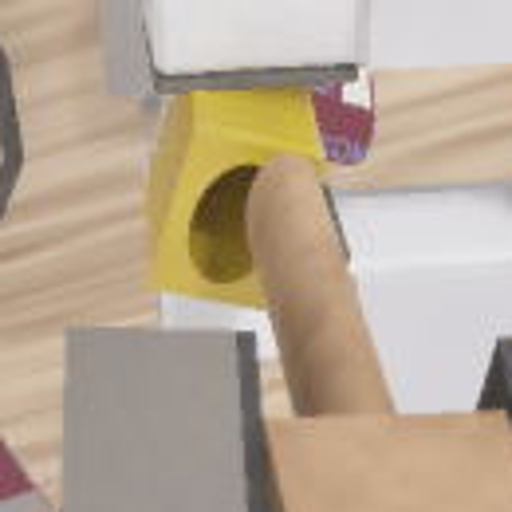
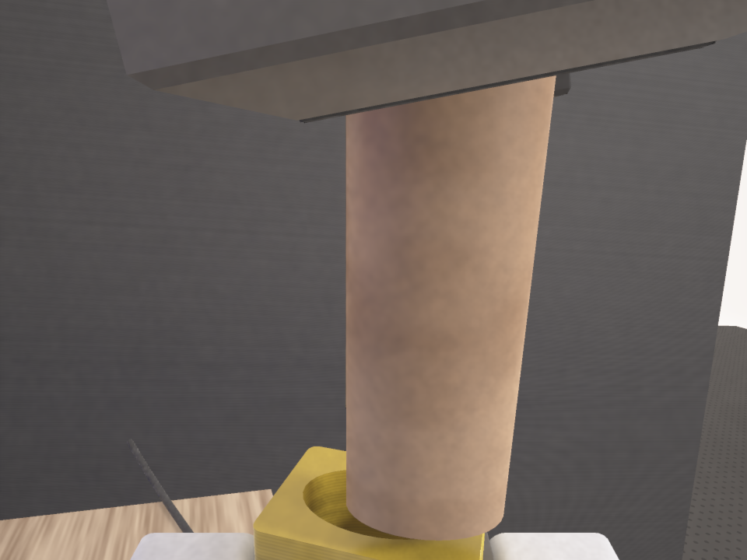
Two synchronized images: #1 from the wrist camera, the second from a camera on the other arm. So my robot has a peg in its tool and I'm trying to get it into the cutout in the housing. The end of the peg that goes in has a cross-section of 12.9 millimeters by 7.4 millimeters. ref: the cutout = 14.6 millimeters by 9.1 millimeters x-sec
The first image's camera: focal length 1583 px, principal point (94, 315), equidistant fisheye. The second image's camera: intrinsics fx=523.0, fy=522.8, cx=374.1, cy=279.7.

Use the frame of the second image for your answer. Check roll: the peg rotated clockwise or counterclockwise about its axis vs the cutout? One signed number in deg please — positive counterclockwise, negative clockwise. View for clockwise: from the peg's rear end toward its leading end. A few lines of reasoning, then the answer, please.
Across its leading end, its midline runs from (354, 506) to (493, 515)
Matched to the cutout, that would run from (357, 496) to (493, 526)
So it's rolled about 12° counterclockwise
So: 12

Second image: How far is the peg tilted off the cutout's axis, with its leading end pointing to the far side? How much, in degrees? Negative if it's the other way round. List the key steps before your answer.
If it were straight, the peg would be seen about 52° from end-on
It's seen about 48° from end-on
Its rear end leans 52 - 48 = 4° to the near side, so its leading end points to the far side
So: 4

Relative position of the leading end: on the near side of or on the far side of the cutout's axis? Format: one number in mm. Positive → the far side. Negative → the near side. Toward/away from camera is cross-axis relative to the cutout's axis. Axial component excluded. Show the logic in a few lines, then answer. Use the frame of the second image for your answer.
The second image: leading end at (423, 510), cutout at (378, 501)
The first image: leading end at (281, 206), cutout at (235, 225)
Let g be the gap along the axis, d the offset away from the second image's camera, and s the offset to the right in the second image
s ≈ 3.9 mm
In the second image it looks -0.6 mm out along the axis: 0.8 g + 0.61 d - 0.03 s = -0.6
In the first image it looks 4.7 mm across the axis (right is positive): -0.99 d + 0.16 s = 4.7
Solving: g = 2.5 mm, d = -4.1 mm
So: -4.1
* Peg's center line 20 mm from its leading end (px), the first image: (318, 328)
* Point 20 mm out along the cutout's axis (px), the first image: (249, 347)
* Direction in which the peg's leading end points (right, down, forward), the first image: [-0.06, -0.59, 0.81]
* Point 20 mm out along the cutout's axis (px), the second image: (383, 292)
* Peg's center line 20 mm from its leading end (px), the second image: (436, 282)
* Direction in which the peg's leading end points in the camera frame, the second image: [-0.02, 0.95, 0.32]
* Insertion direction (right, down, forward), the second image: [-0.02, 0.97, 0.25]
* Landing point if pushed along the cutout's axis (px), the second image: (422, 536)
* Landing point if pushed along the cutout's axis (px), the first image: (279, 193)
